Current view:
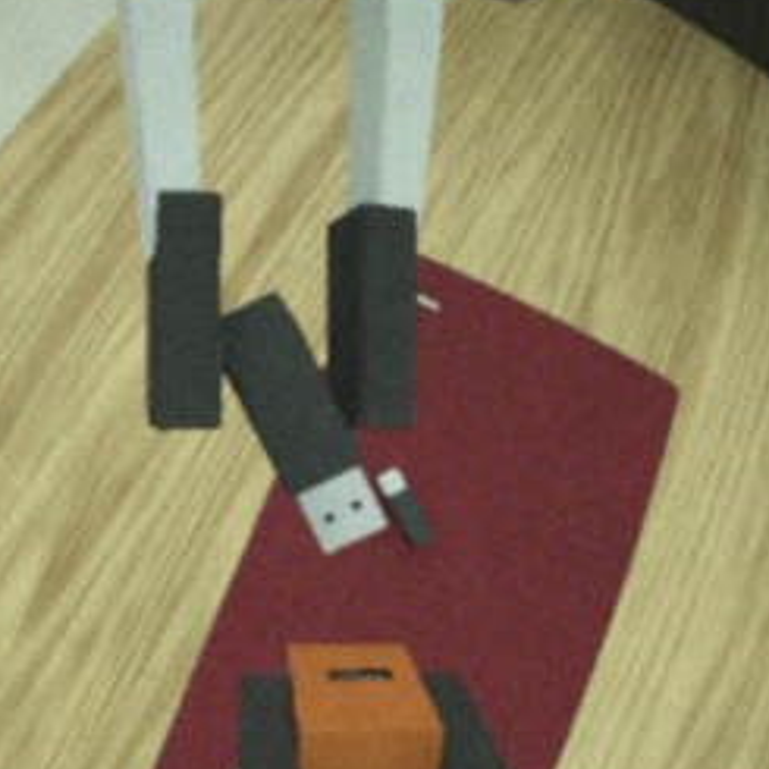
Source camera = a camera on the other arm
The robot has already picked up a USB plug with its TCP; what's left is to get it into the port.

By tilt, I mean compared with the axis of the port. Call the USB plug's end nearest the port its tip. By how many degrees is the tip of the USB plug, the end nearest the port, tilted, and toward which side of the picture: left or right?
27° to the right
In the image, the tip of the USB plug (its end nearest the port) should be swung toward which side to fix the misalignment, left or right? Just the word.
left
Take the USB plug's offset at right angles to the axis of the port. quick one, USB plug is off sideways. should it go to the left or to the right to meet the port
to the right
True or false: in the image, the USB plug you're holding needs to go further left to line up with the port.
False
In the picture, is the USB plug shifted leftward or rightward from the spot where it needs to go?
It's shifted leftward.
